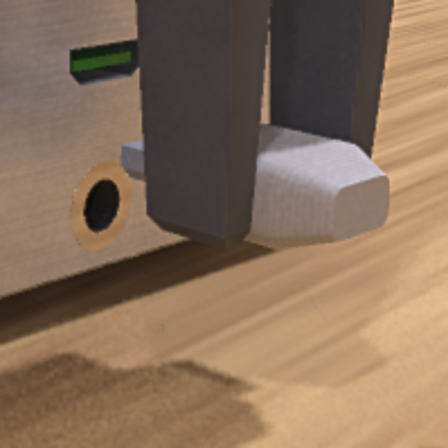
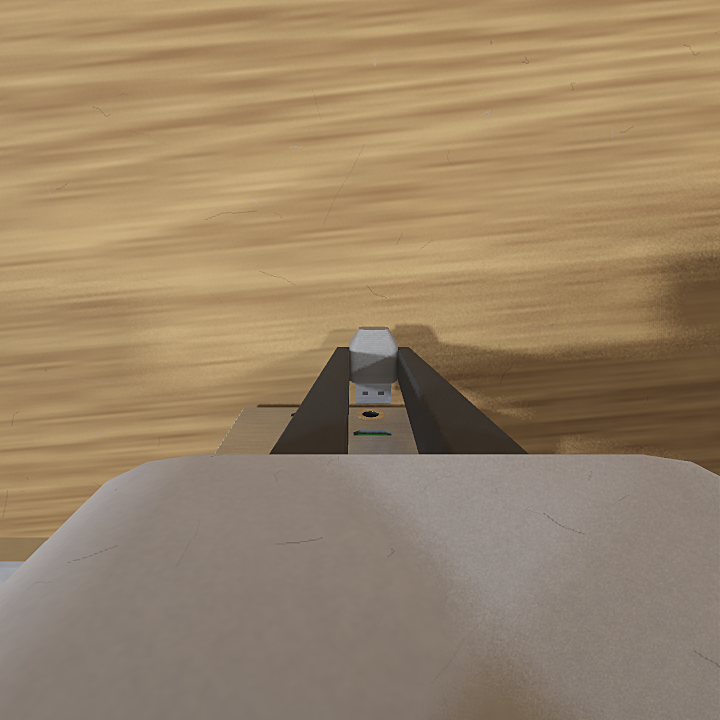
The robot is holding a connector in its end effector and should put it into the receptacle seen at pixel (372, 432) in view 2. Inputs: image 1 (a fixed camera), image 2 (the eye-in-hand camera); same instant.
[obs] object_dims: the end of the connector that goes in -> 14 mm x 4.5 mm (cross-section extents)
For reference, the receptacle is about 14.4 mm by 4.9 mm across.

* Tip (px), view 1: (156, 153)
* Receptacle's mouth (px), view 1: (107, 62)
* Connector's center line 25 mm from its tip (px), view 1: (326, 198)
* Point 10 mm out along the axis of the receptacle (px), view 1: (168, 75)
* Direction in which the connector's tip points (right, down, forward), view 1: [-0.69, -0.09, 0.71]
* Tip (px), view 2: (372, 401)
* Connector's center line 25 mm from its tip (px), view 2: (373, 340)
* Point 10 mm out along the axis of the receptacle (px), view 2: (372, 408)
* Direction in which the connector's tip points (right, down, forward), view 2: [0.00, 0.97, 0.26]
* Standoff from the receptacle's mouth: 9.0 mm
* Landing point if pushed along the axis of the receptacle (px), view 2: (372, 422)
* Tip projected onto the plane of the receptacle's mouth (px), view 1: (102, 139)

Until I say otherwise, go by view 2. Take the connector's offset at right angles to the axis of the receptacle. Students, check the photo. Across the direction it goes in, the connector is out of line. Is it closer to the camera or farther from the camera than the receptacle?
Farther

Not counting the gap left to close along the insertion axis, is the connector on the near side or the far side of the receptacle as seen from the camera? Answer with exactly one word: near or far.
far

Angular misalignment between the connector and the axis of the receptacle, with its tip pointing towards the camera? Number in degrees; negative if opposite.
0

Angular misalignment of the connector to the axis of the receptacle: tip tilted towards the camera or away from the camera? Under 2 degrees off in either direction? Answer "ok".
ok
